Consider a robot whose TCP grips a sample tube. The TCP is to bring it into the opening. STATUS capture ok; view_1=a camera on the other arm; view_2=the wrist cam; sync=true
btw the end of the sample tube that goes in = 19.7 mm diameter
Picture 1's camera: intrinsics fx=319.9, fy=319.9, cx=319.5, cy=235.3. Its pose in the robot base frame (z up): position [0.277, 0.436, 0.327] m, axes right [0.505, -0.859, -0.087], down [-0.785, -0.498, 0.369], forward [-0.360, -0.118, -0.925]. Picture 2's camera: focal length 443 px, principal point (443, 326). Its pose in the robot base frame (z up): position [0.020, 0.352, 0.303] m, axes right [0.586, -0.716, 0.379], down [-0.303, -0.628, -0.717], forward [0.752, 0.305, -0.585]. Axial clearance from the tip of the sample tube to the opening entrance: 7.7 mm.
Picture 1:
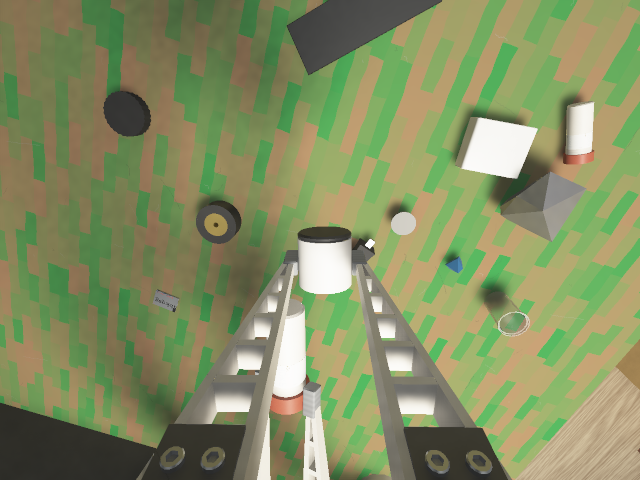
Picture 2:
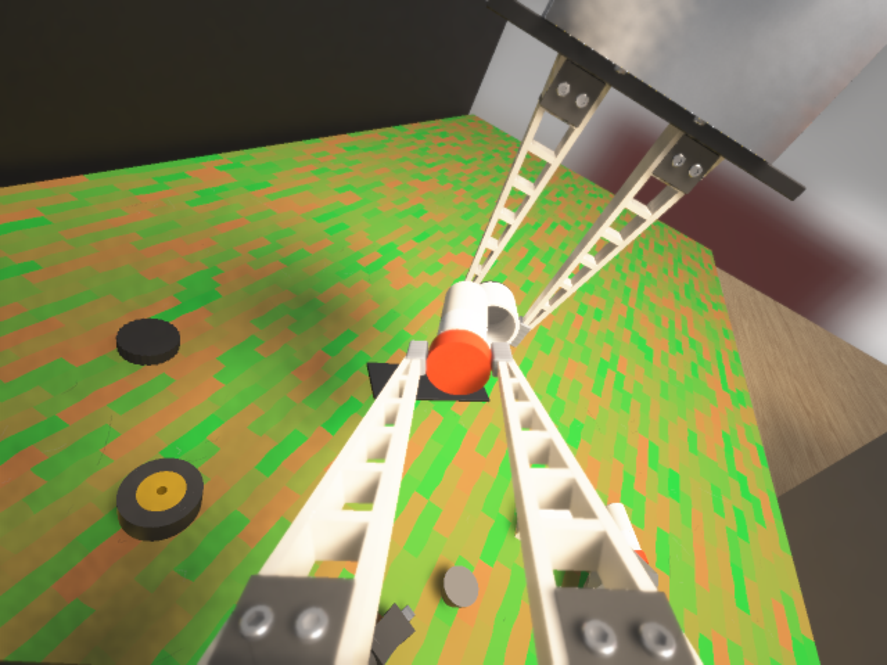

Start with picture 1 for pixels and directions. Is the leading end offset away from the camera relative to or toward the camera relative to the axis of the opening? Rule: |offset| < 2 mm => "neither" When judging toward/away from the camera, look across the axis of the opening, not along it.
toward

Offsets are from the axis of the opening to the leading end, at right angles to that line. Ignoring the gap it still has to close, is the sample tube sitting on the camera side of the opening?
Yes

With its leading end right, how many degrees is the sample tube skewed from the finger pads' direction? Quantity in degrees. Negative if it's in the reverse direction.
3.2

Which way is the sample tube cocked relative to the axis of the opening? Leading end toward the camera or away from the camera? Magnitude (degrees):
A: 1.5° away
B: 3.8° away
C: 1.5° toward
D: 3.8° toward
D

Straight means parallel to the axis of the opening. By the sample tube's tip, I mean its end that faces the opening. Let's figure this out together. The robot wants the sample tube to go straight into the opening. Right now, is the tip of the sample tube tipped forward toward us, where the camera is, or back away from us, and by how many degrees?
Forward toward us, 3.8 degrees.

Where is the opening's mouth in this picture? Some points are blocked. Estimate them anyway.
(325, 284)

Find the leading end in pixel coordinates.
(284, 306)

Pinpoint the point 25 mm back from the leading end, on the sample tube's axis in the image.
(286, 350)

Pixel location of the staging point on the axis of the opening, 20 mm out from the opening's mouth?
(325, 319)

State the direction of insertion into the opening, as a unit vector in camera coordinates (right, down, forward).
[-0.02, -0.97, -0.22]

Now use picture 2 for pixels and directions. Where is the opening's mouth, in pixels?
(492, 326)

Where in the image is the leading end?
(466, 299)

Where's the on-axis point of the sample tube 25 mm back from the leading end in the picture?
(462, 327)

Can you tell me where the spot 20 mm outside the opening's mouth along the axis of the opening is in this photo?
(494, 347)

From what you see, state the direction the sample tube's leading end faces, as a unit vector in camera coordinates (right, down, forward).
[0.10, -0.52, 0.85]

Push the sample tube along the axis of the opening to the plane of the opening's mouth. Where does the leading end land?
(466, 292)

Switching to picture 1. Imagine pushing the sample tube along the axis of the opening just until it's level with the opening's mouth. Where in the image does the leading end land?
(284, 292)

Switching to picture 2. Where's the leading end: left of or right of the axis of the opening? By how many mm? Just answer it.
11.8 mm left

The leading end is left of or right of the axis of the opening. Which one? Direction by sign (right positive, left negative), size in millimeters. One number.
-11.8

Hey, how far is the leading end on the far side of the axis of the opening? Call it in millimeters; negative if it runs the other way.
-18.9

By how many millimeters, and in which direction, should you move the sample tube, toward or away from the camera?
18.9 mm away from the camera

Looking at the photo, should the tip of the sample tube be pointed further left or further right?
It should be pointed further left.
